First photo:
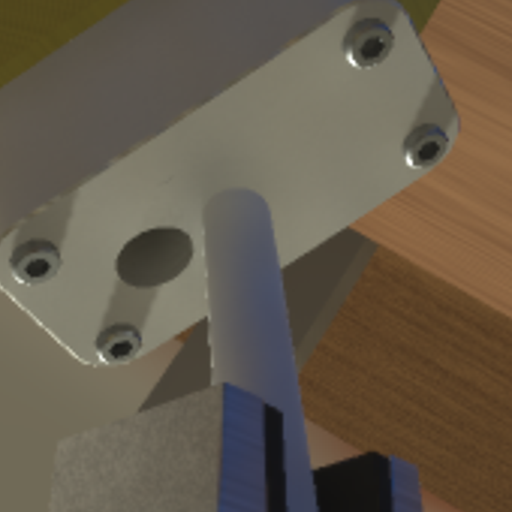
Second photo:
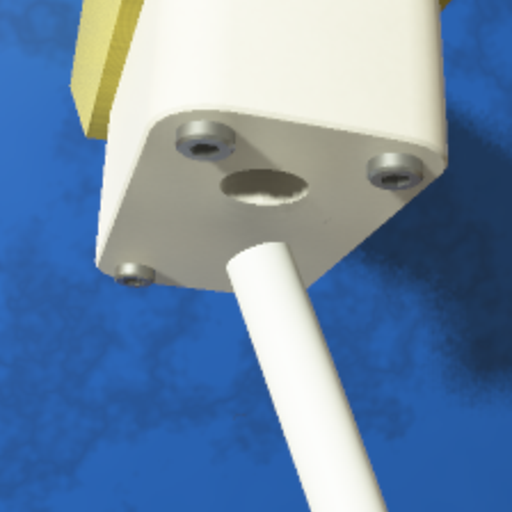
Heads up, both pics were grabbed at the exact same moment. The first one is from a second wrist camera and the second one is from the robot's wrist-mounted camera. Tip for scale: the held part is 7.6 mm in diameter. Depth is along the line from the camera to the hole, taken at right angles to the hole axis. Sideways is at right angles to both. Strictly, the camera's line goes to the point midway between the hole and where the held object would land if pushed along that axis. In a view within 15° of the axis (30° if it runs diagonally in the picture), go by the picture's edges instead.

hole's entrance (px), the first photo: [155, 257]
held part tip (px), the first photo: [236, 218]
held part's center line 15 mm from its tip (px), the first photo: [245, 294]
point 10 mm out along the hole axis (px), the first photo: [182, 319]
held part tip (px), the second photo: [258, 258]
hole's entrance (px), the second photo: [264, 187]
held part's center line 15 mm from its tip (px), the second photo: [302, 380]
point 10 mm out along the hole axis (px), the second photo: [260, 279]
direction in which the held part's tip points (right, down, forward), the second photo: [-0.31, -0.90, 0.30]
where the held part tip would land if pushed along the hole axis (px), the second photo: [259, 225]
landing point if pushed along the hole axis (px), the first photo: [223, 195]
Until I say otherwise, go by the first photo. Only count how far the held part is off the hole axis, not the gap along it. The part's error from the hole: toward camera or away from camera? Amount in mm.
Toward camera, 4 mm.
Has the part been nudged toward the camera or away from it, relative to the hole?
Toward it
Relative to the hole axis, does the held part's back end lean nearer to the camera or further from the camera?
nearer
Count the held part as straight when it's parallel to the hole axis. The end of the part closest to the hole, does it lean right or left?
It leans right.
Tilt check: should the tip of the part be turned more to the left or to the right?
left
